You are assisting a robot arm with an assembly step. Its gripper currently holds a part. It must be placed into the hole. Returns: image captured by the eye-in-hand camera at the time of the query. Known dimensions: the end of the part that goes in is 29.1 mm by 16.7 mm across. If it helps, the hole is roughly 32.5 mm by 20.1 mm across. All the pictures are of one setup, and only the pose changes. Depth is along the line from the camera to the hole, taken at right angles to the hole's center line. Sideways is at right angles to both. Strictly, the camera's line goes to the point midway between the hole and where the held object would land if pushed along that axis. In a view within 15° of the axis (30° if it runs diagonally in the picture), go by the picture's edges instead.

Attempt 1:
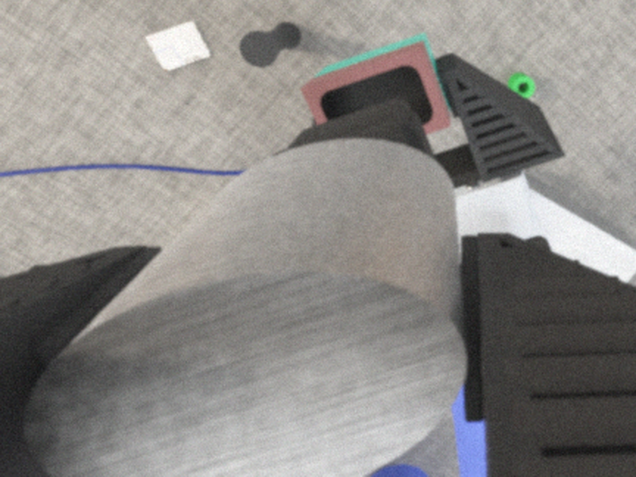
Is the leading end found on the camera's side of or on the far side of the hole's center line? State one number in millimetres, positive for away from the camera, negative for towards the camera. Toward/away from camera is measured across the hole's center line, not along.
0
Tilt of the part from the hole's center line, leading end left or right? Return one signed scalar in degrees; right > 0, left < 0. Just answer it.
0
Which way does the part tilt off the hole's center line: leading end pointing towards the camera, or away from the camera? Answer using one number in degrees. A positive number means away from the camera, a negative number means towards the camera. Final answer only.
0
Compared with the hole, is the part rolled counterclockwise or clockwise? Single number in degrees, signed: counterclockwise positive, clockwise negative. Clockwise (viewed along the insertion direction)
0
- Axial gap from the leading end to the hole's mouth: 28 mm

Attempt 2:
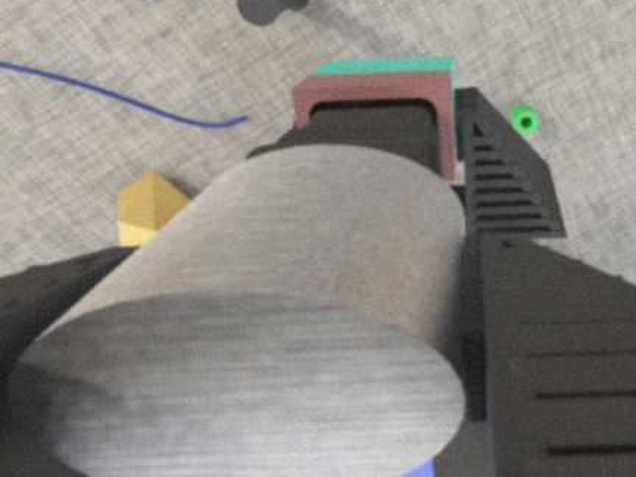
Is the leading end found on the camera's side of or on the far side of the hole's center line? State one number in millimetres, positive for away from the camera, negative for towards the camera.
0
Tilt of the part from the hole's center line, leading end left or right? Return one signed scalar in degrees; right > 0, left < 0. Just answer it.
0
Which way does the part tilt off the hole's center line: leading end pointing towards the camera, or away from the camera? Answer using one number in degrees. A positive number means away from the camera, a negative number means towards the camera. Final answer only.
0
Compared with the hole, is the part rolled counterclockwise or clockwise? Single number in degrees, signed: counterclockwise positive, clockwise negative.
0
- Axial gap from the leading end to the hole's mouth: 1 mm

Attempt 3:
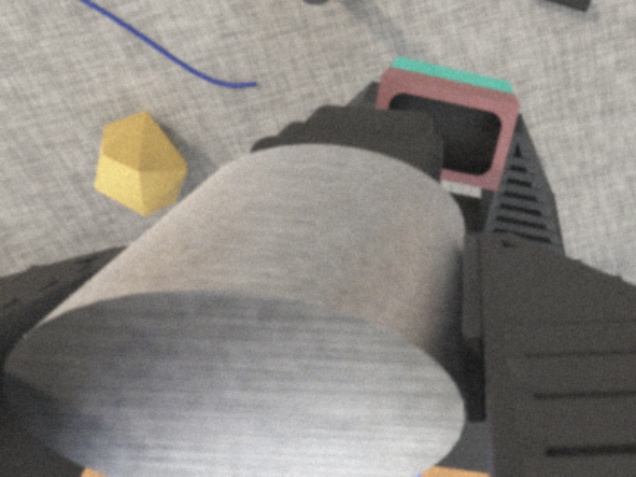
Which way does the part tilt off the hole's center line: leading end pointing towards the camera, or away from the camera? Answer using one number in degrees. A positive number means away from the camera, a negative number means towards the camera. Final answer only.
-3
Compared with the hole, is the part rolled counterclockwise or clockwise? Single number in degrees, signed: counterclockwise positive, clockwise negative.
8
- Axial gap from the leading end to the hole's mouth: 13 mm

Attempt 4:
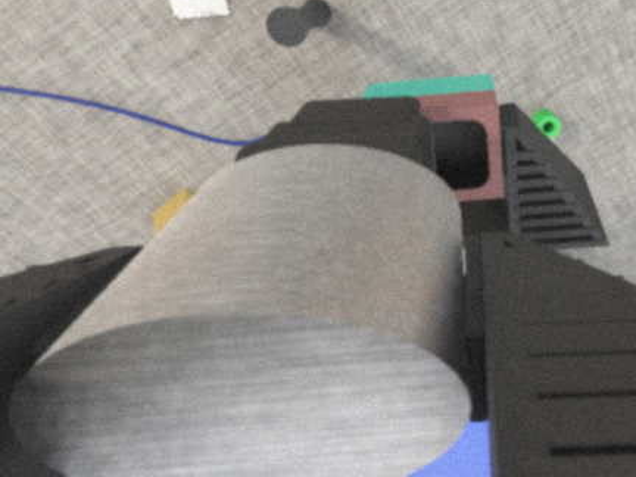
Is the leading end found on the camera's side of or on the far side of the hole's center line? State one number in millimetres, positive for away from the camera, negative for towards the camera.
-4
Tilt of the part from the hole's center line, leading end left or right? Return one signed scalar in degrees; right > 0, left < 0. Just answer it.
-3
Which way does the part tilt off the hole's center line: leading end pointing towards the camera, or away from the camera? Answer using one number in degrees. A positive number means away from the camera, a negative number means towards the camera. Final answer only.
-2
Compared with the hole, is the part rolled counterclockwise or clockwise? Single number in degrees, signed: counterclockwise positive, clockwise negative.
-3
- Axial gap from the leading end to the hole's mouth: 3 mm

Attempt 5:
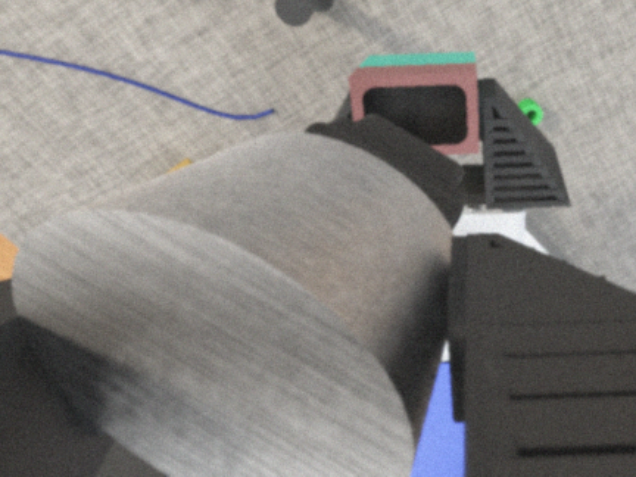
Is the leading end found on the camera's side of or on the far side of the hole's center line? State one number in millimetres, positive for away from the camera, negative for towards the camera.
3
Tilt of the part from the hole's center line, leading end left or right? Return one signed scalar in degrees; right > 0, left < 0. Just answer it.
10
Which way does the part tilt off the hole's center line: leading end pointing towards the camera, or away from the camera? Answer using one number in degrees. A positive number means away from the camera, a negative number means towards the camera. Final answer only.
6
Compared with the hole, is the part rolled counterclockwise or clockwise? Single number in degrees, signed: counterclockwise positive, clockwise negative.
-32
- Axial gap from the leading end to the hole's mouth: 28 mm

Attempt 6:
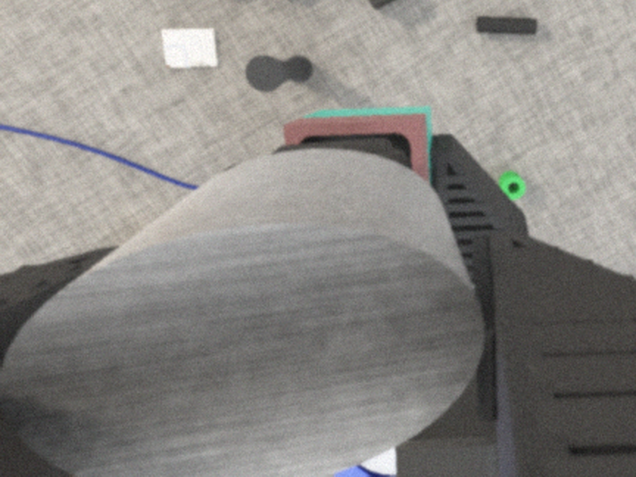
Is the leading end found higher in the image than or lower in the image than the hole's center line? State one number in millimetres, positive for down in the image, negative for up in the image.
-2
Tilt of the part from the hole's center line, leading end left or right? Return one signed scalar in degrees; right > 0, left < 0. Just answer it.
-10
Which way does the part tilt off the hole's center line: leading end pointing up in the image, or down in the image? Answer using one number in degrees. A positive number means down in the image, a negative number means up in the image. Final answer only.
0
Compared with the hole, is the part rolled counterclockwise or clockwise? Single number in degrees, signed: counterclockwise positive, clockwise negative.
0
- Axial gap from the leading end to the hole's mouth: 13 mm

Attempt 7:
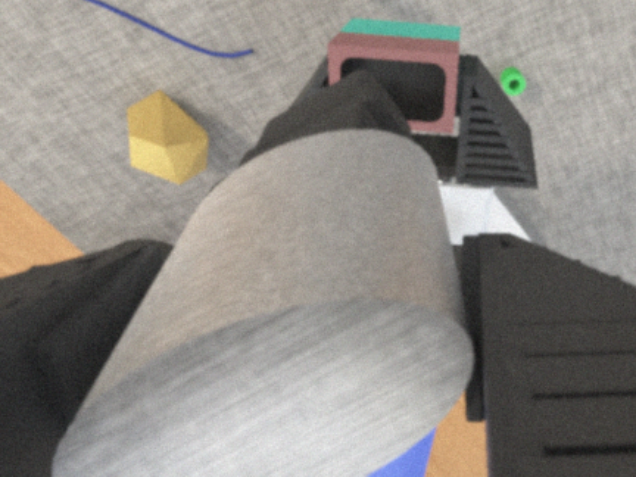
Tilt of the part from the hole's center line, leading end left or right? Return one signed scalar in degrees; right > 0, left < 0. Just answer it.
-9
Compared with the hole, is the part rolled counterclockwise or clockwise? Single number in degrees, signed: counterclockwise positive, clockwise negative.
32
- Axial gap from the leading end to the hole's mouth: 30 mm

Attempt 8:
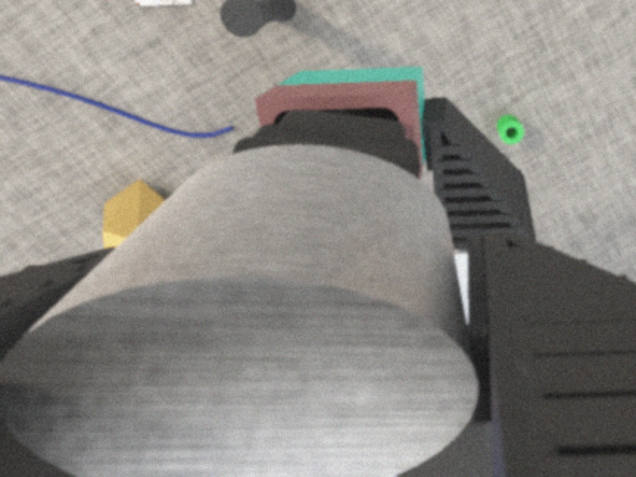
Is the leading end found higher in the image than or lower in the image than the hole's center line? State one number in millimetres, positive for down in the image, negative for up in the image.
-1
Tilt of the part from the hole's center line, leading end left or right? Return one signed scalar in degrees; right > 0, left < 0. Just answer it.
-7
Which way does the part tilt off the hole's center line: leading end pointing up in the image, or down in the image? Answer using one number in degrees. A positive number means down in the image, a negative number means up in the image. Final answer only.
0
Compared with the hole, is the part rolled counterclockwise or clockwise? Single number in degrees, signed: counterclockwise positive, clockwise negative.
-12
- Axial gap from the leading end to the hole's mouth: 2 mm
